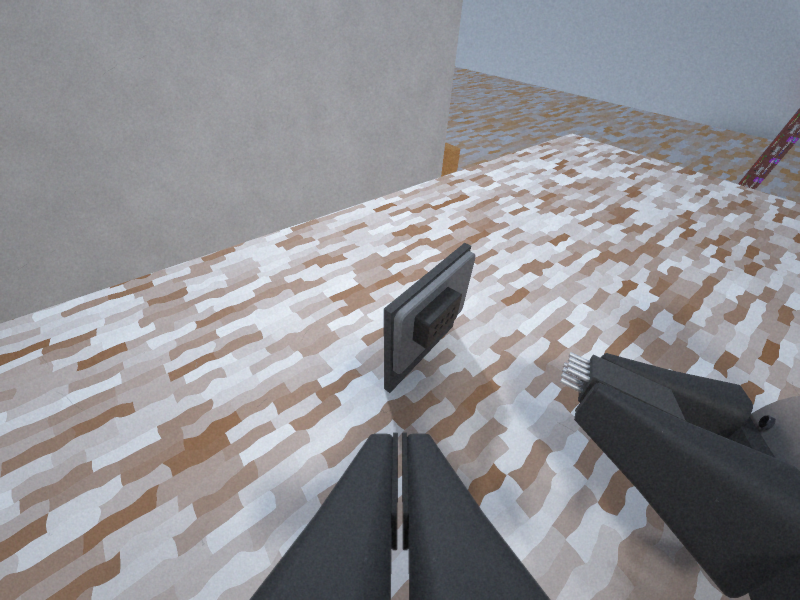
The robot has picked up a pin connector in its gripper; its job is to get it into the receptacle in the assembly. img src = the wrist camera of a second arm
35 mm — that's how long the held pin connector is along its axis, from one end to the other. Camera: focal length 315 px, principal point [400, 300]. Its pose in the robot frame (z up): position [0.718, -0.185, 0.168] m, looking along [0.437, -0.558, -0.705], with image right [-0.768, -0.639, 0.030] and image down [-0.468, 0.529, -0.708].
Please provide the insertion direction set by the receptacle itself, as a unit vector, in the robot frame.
[1.00, 0.00, 0.00]
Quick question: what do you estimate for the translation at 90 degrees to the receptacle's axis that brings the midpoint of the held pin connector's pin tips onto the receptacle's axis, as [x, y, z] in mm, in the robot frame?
[0.0, -0.1, -14.5]
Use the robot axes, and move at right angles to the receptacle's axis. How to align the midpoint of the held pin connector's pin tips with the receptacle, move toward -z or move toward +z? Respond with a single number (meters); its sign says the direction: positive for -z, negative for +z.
+0.0145
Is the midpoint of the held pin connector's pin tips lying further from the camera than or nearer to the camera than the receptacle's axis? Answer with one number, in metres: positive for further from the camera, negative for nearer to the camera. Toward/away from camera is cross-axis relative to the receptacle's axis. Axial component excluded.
-0.0110
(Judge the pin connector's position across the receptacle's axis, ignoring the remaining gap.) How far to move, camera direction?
11.0 mm away from the camera.
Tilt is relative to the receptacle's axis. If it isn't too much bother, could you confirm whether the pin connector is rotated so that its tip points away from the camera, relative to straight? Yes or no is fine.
No
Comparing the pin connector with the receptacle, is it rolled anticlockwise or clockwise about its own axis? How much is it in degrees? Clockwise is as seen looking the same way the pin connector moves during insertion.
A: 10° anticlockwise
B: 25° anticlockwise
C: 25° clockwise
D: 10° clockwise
C
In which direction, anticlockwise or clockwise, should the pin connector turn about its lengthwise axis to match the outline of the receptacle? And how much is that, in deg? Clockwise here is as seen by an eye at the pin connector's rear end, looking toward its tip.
25° anticlockwise
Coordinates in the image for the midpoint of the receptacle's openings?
[444, 321]
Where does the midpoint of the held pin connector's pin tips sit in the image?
[565, 366]
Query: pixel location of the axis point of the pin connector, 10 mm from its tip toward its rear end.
[592, 379]
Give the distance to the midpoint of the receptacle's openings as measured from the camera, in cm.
15.8 cm
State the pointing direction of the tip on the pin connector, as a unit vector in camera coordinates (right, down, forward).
[-0.82, -0.41, 0.39]
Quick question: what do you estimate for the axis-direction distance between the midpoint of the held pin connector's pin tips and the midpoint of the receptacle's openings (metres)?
0.0544
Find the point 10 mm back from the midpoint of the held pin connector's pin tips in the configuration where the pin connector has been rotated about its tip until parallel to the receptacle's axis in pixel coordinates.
[592, 381]
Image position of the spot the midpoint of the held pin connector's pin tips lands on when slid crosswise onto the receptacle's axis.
[551, 385]
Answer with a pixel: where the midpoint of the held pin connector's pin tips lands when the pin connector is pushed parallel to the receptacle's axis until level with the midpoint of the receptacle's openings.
[448, 300]
